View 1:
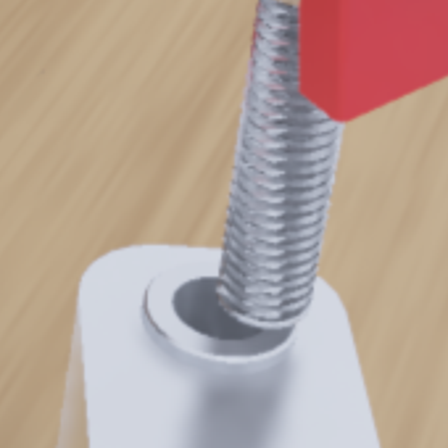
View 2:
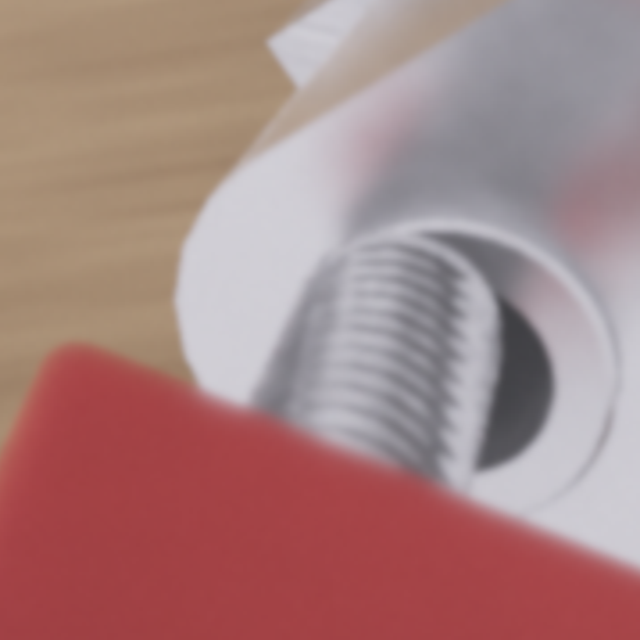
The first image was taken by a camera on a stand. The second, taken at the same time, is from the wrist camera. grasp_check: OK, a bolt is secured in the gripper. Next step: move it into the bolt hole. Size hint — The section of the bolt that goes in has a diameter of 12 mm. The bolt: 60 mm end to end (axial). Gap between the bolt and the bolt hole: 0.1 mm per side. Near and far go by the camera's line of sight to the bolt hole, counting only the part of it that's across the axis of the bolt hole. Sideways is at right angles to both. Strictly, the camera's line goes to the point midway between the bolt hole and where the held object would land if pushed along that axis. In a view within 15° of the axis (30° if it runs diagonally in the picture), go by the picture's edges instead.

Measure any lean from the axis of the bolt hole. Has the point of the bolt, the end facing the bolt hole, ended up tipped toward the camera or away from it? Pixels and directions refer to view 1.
Away from it
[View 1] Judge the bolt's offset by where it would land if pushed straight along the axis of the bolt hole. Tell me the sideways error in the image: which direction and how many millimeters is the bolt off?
Right, 5 mm
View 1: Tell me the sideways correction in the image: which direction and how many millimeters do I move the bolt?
Left, 5 mm
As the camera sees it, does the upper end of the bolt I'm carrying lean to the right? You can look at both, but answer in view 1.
No
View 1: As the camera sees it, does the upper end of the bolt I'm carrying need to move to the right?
Yes
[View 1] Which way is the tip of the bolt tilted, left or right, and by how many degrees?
Right, 2 degrees
